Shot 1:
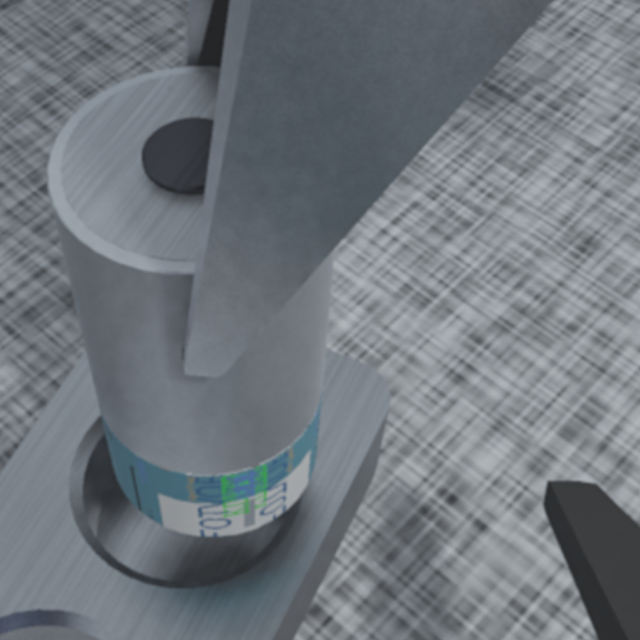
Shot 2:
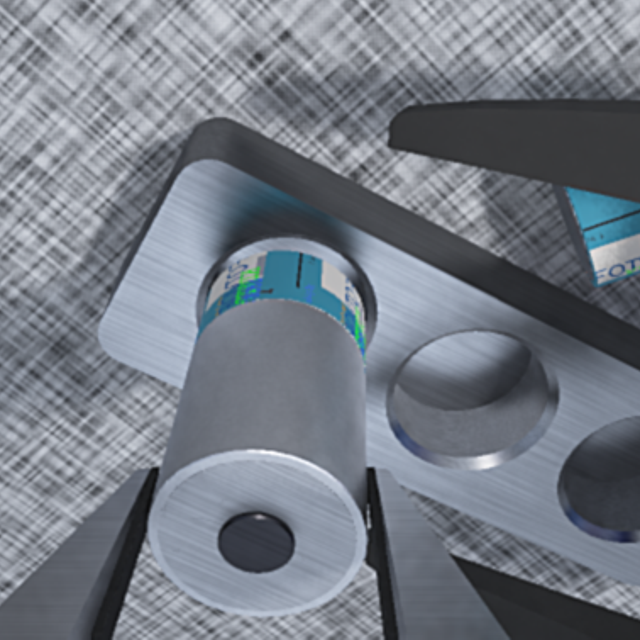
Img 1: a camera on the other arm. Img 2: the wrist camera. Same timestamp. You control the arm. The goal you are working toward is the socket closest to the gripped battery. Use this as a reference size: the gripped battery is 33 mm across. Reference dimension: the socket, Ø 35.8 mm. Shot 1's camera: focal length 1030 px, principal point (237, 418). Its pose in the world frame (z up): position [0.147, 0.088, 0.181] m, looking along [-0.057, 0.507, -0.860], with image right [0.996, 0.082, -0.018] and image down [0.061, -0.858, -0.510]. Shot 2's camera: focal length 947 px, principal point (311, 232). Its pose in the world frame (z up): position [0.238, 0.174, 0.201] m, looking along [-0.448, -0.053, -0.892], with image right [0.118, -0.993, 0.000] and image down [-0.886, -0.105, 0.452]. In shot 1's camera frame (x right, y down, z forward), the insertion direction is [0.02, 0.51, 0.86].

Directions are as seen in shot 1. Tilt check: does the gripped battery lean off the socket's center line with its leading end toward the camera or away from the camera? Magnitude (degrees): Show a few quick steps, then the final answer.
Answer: Leading end at (214, 445)
50 mm back along its center line: (198, 228)
If it were straight, that would be at (198, 241)
The difference has a component of 13.2 px away from the camera
At about 6.41 px/mm, that's 13.2 / 6.41 = 2.1 mm
Its rear end leans asin(2.1 / 50) = 2° that way, so its leading end points toward the camera
Answer: Toward, 2°

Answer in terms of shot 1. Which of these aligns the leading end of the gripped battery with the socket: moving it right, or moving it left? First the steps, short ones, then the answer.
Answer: Leading end at (214, 445), socket at (186, 478)
Gap along the axis ≈ 10.5 mm
Pushed straight in, it lands at (216, 475)
Its miss has a component of 30.7 px right
Scale that way ≈ 5.89 px/mm
Offset = 30.7 / 5.89 = 5.2 mm
Answer: Left
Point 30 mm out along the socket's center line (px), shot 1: (173, 382)
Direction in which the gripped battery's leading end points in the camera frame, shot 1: [0.02, 0.55, 0.84]
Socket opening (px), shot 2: (286, 314)
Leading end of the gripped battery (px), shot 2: (284, 320)
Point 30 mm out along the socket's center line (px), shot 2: (283, 398)
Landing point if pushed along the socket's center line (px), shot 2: (285, 294)
